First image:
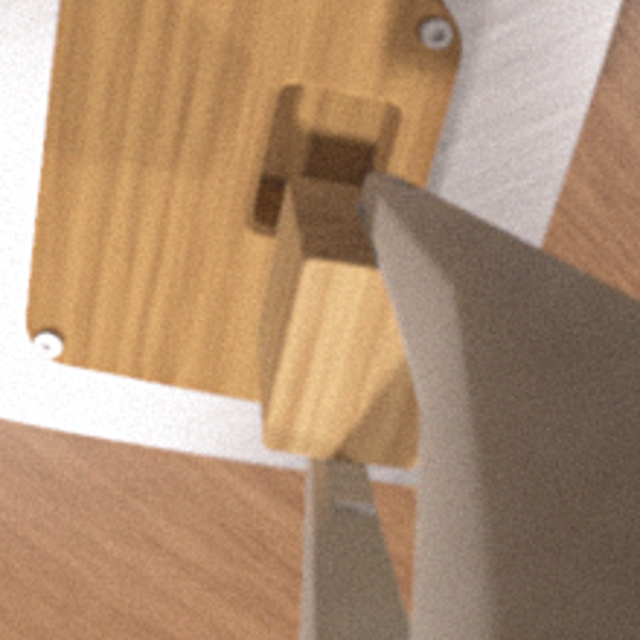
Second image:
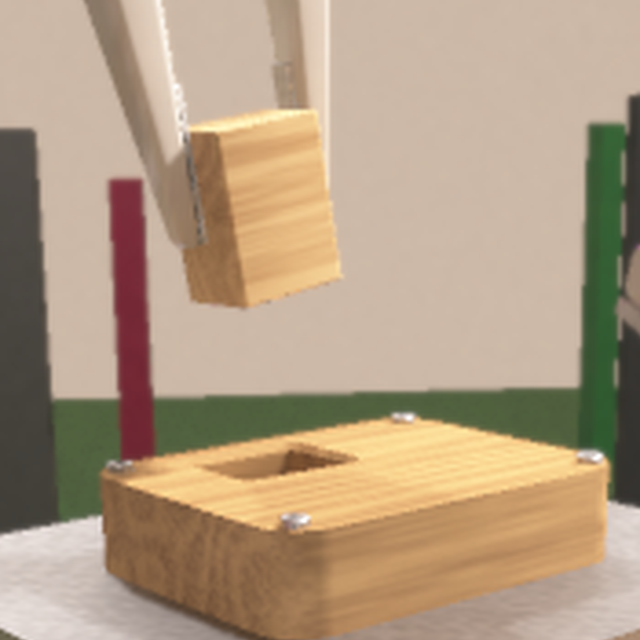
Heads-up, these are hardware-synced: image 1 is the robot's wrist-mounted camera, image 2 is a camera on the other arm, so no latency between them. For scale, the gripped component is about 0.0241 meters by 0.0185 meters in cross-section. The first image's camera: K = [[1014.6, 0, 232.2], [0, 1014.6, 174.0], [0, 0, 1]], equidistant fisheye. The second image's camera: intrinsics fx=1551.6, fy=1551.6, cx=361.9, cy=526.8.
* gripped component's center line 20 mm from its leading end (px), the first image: (352, 325)
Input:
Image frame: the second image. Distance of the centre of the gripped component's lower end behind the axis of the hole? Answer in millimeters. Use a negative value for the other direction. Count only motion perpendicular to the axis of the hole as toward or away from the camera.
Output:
-0.2
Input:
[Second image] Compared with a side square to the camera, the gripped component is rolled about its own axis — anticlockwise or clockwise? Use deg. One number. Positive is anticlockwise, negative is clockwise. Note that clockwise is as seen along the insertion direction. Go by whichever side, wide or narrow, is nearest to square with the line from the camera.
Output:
35
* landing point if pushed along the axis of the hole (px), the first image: (326, 167)
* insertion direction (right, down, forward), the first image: [0.04, -0.42, 0.91]
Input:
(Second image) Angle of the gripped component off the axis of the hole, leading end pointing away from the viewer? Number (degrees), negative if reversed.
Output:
5
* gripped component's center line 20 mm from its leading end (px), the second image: (249, 186)
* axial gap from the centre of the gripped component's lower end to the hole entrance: 33.7 mm
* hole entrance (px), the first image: (326, 169)
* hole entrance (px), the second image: (271, 460)
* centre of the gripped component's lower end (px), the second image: (266, 290)
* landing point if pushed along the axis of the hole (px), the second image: (270, 460)
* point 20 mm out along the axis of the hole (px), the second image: (269, 360)
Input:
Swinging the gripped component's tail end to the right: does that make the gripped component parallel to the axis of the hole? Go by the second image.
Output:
yes
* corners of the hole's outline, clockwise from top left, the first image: (280, 83), (406, 108), (367, 248), (249, 226)
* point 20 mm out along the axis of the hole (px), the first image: (331, 223)
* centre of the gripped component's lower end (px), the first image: (336, 267)
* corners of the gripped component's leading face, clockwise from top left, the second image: (188, 301), (285, 272), (343, 278), (244, 309)
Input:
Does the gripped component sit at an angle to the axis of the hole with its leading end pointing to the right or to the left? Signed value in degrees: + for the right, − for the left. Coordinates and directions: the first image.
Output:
-4
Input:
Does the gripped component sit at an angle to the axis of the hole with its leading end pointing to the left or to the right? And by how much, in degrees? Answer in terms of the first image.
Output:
4° left
